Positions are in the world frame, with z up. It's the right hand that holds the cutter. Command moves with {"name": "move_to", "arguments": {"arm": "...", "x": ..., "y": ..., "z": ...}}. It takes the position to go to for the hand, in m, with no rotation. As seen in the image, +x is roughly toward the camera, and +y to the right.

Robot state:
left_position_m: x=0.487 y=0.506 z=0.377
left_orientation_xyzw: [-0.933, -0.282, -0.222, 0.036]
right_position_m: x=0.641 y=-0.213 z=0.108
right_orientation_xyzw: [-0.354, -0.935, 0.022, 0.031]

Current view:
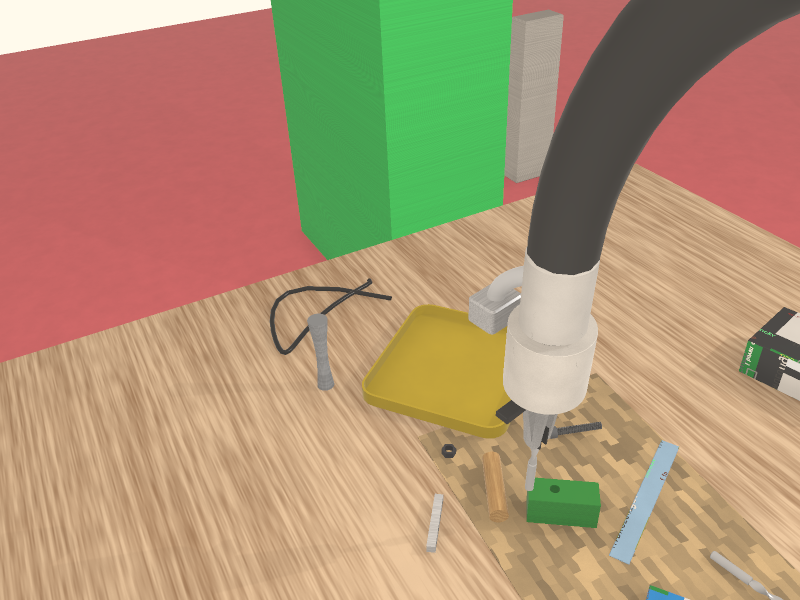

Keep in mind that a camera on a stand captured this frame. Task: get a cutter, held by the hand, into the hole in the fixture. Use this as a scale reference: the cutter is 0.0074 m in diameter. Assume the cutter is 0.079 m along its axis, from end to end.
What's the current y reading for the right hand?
-0.213
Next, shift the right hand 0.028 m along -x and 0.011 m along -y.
{"name": "move_to", "arguments": {"arm": "right", "x": 0.613, "y": -0.224, "z": 0.108}}
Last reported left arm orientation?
[-0.933, -0.282, -0.222, 0.036]
